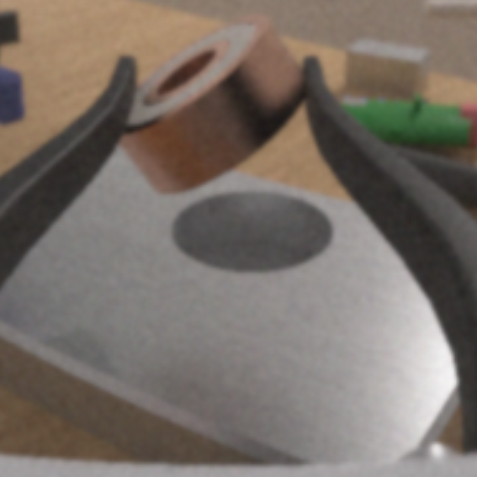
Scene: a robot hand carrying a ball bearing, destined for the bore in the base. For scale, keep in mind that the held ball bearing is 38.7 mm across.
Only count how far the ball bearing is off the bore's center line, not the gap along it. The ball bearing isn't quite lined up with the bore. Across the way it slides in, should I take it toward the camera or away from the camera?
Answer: away

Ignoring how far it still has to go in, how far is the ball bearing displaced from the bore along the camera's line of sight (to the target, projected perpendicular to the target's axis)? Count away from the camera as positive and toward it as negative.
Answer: -23.2 mm

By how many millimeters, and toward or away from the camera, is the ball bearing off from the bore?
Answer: 23.2 mm toward the camera.

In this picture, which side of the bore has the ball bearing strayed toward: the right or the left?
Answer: It has strayed toward the left.

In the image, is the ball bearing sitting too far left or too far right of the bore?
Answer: Left

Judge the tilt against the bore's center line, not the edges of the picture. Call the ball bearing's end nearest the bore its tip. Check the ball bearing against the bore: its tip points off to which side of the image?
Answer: Right
